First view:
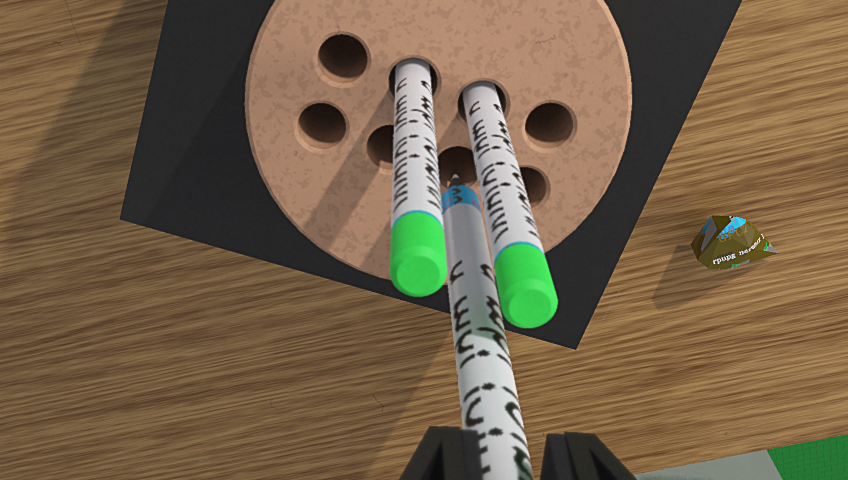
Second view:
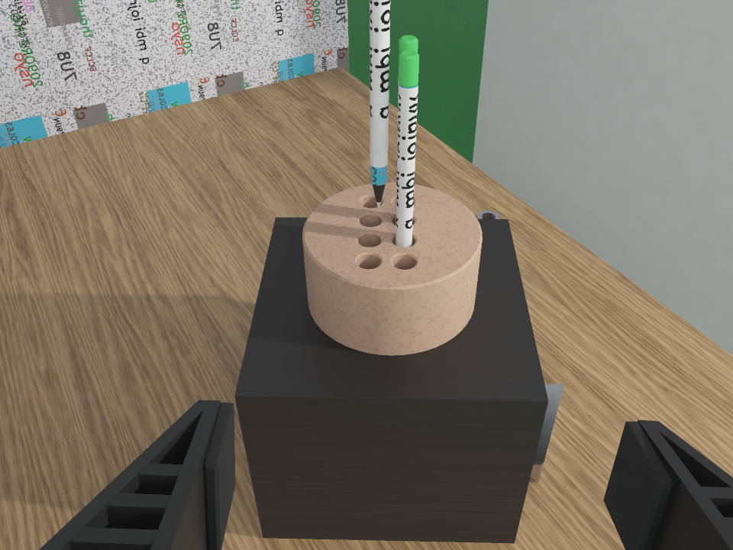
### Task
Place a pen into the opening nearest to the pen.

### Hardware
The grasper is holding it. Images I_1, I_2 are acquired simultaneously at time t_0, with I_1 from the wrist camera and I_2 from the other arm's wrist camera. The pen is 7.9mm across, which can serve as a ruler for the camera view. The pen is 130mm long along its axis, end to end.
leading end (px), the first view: [455, 176]
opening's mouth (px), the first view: [457, 169]
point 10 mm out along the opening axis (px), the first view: [459, 186]
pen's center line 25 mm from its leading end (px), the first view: [462, 224]
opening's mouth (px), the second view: [369, 239]
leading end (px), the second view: [378, 207]
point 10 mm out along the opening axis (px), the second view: [369, 222]
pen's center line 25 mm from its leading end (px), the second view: [379, 160]
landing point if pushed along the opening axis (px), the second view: [378, 235]
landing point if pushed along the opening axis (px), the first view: [451, 149]
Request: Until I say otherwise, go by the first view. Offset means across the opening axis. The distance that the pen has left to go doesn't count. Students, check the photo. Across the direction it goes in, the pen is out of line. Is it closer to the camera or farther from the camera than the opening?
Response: Closer
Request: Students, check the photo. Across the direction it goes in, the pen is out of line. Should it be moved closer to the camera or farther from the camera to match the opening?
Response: Farther
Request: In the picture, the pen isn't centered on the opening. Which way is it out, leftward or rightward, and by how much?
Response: Leftward, 0.7 mm
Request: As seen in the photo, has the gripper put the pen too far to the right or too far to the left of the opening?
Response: It has put it too far to the left.
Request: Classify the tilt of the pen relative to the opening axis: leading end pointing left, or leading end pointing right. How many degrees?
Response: 0 degrees
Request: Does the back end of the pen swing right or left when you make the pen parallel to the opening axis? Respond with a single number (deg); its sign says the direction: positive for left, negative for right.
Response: 0
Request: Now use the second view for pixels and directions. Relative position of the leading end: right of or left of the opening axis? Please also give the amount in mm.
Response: 4.3 mm right
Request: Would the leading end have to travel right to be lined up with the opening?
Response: no
